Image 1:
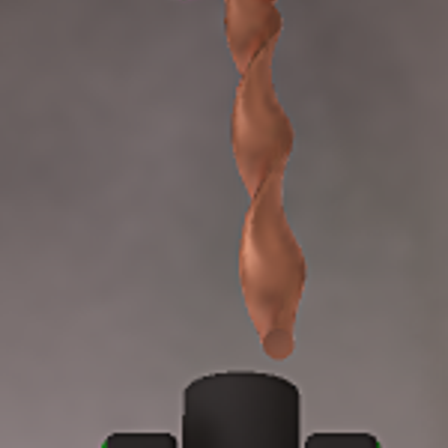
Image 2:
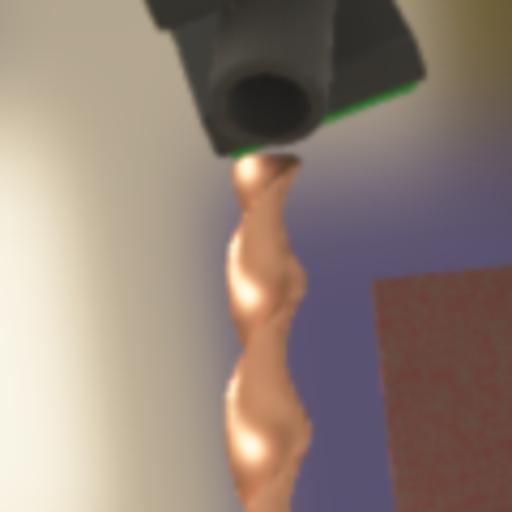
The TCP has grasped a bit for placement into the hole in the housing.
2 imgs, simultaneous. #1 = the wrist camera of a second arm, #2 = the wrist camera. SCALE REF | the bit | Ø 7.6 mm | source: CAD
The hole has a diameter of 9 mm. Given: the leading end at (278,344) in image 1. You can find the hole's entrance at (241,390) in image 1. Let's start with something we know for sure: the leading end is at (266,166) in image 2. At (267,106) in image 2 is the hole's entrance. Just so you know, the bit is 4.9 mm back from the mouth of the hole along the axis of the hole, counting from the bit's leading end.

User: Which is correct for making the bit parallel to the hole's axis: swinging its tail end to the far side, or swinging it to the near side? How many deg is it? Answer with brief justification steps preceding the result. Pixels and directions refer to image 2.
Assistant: If it were straight, the bit would be seen about 43° from end-on
It's seen about 39° from end-on
Its tail end leans 43 - 39 = 4° to the near side, so its leading end points to the far side
So: 4° to the far side
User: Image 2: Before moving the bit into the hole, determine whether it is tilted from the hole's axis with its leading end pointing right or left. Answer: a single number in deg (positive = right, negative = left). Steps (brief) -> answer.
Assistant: Leading end at (266,166)
30 mm back along its center line: (267,373)
If it were straight, that would be at (246,389)
The difference has a component of 20.1 px right
At about 10.98 px/mm, that's 20.1 / 10.98 = 1.8 mm
Its tail end leans asin(1.8 / 30) = 3° that way, so its leading end points left
So: -3
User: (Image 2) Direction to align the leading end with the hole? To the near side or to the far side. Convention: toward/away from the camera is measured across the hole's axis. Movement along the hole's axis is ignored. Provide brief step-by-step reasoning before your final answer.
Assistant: Image 2: leading end at (266,166), hole at (267,106)
Image 1: leading end at (278,344), hole at (241,390)
Let g be the gap along the axis, d the offset away from image 2's camera, and s the offset to the right in image 2
s ≈ 0.6 mm
In image 2 it looks 6.3 mm out along the axis: 0.65 g + 0.76 d = 6.3
In image 1 it looks 5.0 mm out along the axis: 0.94 g + 0.12 d - 0.31 s = 5.0
Solving: g = 5.0 mm, d = 4.0 mm
So: near side
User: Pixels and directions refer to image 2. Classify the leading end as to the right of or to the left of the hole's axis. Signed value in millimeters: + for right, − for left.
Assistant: 0.6
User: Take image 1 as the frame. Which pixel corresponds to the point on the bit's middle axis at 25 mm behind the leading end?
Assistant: (264,159)
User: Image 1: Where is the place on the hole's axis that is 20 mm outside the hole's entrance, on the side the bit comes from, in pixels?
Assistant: (241,226)
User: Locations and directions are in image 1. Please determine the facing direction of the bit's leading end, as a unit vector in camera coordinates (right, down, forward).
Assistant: [0.05, 0.93, -0.37]
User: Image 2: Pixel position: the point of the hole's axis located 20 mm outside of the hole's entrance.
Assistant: (253,241)
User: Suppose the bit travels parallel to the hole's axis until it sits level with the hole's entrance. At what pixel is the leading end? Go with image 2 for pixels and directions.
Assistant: (269,135)
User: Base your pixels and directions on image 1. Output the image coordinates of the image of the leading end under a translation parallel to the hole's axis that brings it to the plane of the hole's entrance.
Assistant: (279,387)
